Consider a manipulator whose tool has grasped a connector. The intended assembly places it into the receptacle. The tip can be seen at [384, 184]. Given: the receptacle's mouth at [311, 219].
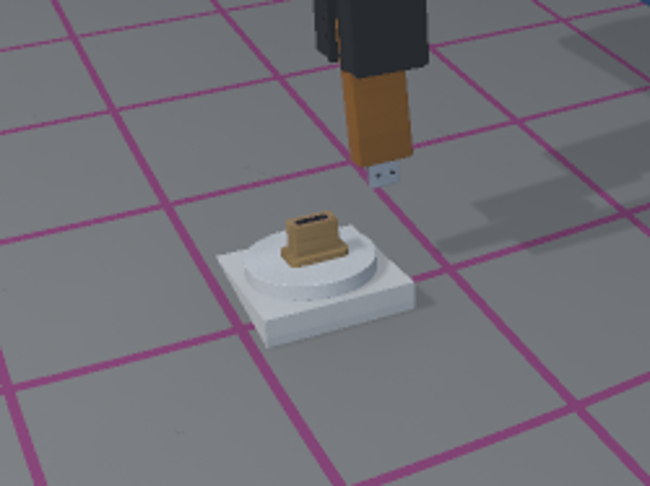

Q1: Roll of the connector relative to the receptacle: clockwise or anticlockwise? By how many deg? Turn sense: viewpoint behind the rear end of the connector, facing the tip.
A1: Can't tell exactly from this view: probably between 30 degrees clockwise and 8 degrees anticlockwise. I'd look again from closer, or from another side.
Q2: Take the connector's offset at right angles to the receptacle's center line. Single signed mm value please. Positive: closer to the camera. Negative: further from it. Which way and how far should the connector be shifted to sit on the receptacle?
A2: 7.3
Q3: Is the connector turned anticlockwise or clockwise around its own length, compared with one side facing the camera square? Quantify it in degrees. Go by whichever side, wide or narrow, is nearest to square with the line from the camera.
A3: Unclear from this view: somewhere between 5 degrees clockwise and 33 degrees anticlockwise. A closer look or another angle would help.
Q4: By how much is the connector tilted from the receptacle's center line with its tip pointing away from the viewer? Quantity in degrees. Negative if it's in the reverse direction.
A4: -1
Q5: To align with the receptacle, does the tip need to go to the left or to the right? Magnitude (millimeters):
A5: 19.0 mm left
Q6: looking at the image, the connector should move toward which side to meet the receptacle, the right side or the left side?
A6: the left side
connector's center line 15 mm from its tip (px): [378, 128]
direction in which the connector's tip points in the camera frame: [0.07, 0.97, 0.25]
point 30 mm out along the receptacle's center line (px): [301, 105]
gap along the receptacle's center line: 4.9 mm
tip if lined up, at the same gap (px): [309, 201]
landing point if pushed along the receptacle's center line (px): [385, 202]
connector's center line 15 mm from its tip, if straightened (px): [381, 128]
